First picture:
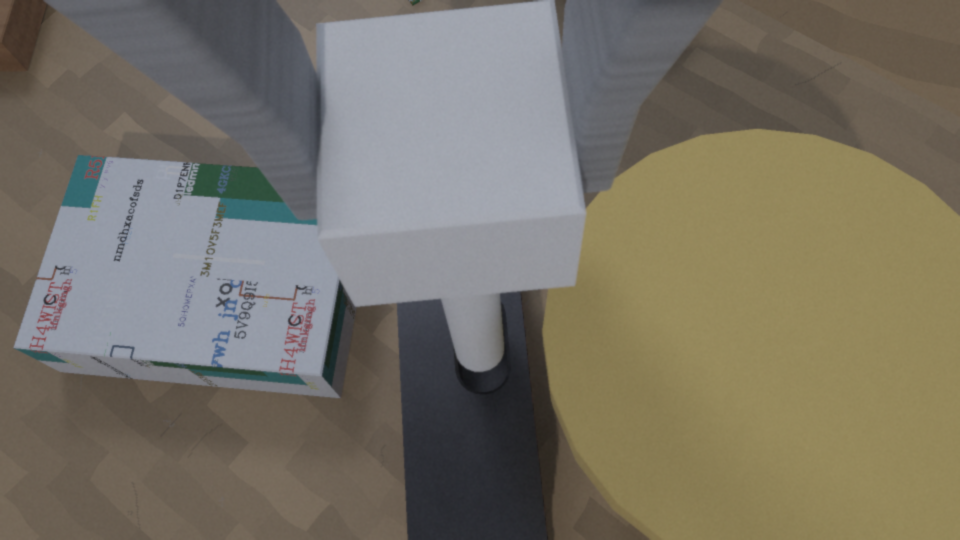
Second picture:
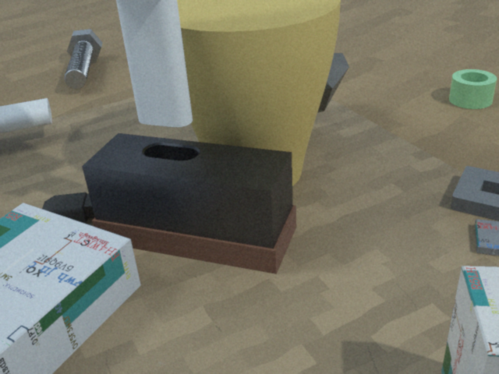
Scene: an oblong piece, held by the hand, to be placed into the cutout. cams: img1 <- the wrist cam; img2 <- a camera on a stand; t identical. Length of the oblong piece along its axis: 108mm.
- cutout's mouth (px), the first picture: x=480, y=341
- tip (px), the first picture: x=477, y=320
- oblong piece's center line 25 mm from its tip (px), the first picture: x=472, y=289
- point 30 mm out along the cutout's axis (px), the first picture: x=475, y=308
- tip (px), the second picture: x=165, y=119
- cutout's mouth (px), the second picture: x=170, y=151
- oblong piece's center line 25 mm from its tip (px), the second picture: x=158, y=76
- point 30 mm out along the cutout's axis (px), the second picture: x=163, y=102
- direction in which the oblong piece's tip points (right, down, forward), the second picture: [0.07, 0.84, 0.54]
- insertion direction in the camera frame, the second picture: [0.06, 0.84, 0.54]
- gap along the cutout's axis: 19.5 mm
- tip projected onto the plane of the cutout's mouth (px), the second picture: x=170, y=151
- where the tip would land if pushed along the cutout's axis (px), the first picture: x=480, y=340
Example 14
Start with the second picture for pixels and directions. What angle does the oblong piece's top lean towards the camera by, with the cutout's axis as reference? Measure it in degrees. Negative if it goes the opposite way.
0
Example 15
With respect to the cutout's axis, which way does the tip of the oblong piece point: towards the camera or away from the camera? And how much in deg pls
0°
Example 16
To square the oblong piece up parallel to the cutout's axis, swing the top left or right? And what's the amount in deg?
0°
